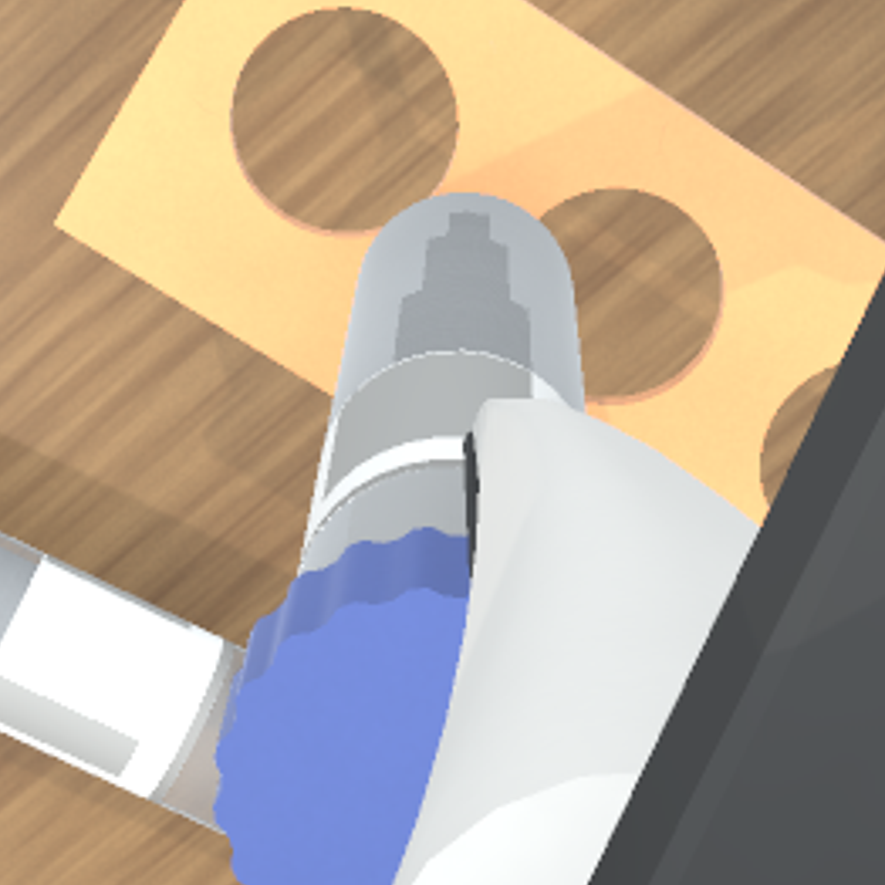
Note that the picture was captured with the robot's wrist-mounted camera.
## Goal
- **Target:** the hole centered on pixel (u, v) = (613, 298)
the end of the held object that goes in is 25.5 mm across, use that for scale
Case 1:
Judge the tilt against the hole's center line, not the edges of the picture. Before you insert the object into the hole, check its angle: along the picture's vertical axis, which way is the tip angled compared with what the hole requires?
Up
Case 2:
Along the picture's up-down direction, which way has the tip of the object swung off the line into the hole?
Upward
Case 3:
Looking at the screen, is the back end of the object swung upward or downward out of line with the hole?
downward
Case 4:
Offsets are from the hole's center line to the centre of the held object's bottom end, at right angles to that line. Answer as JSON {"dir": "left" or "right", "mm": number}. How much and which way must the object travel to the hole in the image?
{"dir": "right", "mm": 17.5}
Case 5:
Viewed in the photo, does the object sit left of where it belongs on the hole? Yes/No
Yes
